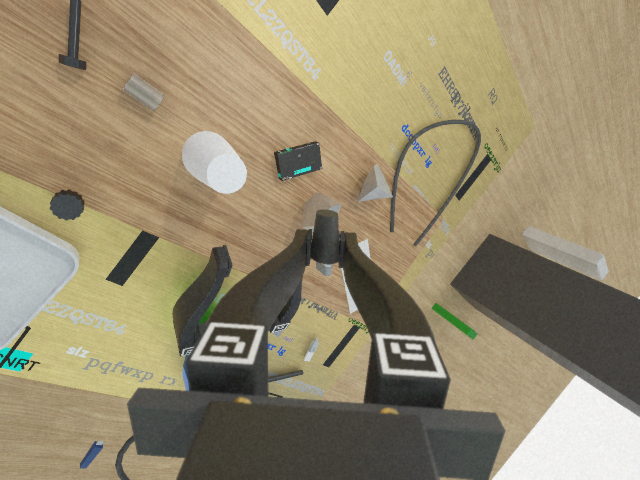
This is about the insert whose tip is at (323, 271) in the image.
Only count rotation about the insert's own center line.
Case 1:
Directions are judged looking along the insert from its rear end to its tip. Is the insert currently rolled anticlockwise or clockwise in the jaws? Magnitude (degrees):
Anticlockwise, 31 deg
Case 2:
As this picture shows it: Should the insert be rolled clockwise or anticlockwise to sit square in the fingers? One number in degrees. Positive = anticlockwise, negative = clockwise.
-31
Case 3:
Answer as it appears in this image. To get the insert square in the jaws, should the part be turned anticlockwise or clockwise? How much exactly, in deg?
Clockwise, 31 deg
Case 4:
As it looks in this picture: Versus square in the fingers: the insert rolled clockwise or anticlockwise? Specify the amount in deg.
Anticlockwise, 31 deg
